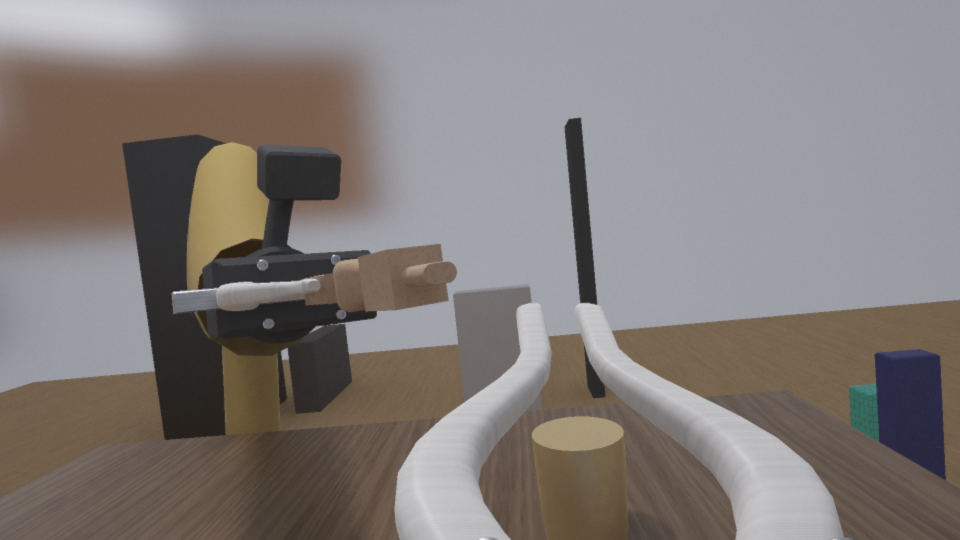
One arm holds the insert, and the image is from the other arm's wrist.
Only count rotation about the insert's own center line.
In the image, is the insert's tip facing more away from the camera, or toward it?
Toward
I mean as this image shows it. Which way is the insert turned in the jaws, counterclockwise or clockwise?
Counterclockwise
